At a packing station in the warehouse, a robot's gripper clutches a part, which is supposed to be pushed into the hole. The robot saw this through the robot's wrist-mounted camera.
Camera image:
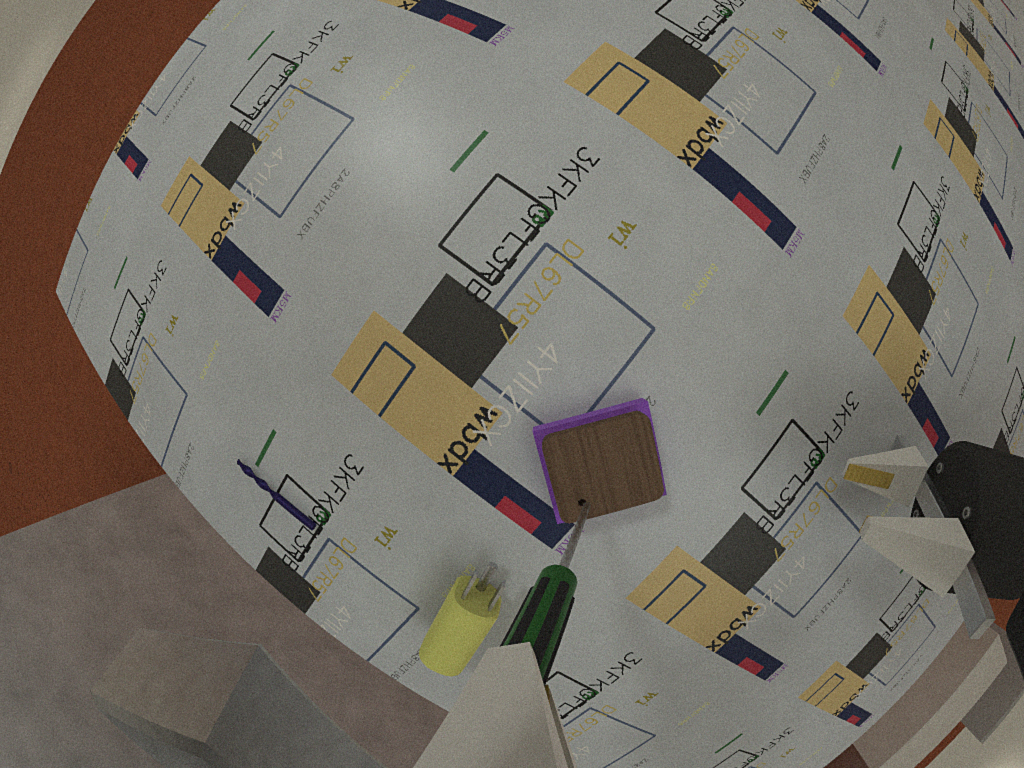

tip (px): [587, 504]
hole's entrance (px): [582, 502]
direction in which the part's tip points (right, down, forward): [0.31, -0.12, 0.94]
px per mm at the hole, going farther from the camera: 2.3
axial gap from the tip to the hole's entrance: 0.000 m
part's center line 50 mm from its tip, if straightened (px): [602, 565]
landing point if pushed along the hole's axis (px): [587, 503]
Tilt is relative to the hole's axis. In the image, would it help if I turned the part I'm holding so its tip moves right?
No
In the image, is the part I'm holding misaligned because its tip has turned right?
Yes
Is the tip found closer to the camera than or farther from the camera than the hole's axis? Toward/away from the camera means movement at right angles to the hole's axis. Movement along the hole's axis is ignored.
farther
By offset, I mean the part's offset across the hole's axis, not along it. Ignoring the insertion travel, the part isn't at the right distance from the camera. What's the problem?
It's too far from the camera.
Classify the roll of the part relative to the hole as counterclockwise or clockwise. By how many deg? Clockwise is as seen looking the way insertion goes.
Unclear from this view: probably between 27° clockwise and 8° counterclockwise. A closer look or another angle would help.
